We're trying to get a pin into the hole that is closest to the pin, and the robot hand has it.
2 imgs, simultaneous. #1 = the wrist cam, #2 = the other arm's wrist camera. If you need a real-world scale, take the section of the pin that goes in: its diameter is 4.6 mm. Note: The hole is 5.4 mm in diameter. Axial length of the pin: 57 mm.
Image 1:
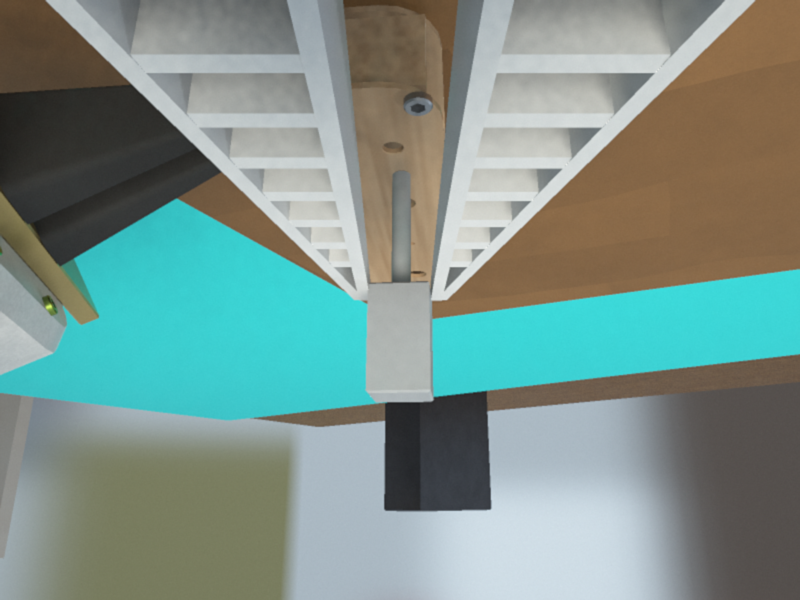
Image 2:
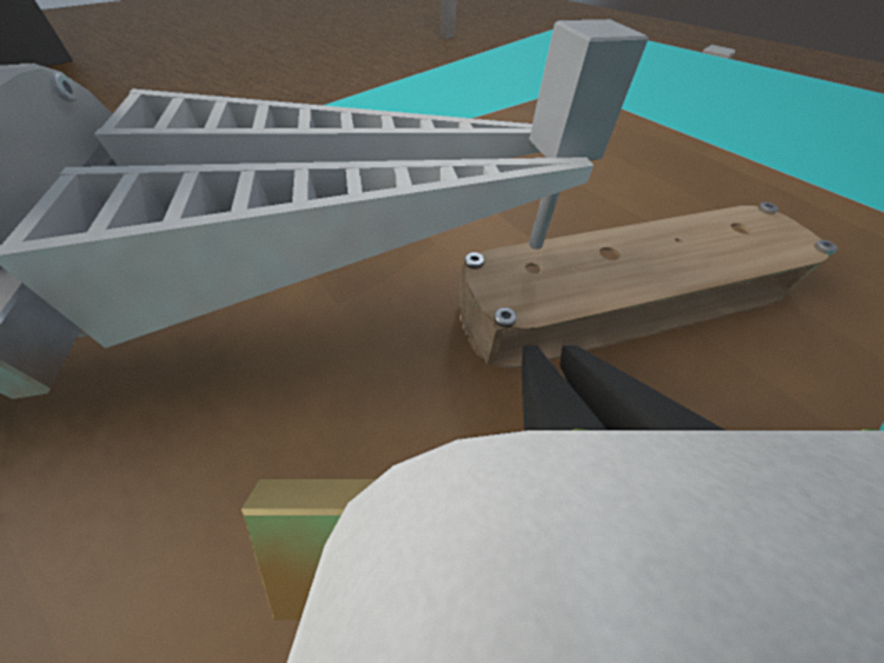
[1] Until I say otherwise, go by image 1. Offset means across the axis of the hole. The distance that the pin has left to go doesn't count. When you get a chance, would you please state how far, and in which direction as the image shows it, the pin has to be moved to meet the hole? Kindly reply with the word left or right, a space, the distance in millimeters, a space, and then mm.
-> left 2.2 mm

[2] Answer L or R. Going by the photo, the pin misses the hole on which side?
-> R

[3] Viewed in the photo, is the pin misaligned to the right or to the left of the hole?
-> Right
